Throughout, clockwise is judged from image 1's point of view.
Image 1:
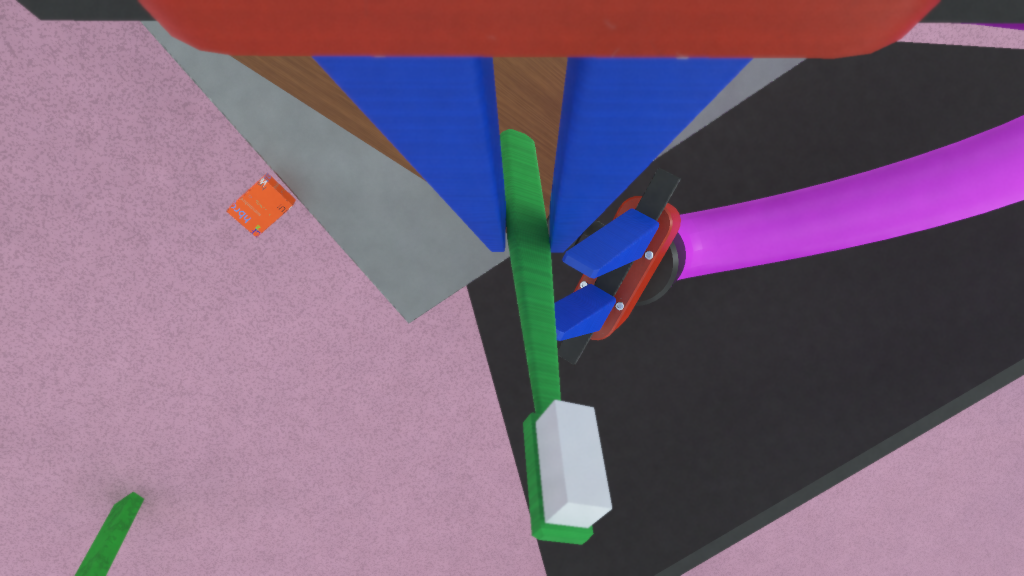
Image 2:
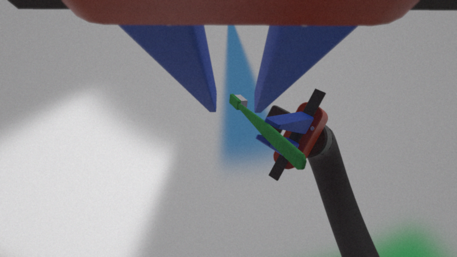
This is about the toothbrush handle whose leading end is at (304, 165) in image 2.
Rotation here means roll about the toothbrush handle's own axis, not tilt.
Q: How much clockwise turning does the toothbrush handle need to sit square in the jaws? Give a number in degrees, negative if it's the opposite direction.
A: -24
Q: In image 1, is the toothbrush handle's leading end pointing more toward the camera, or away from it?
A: away
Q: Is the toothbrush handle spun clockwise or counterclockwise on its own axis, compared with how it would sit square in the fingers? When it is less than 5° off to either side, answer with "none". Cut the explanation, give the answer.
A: clockwise
